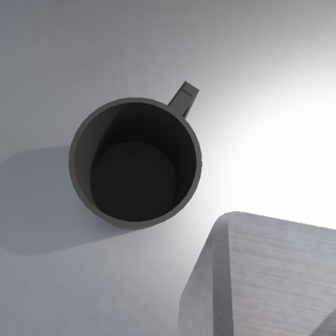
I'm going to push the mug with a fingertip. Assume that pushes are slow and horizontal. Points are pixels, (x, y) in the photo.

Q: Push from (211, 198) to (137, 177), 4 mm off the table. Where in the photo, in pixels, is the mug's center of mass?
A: (138, 169)

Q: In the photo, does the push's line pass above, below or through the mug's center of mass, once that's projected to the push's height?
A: Through it

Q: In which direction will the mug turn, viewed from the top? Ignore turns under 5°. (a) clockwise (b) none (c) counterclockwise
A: b
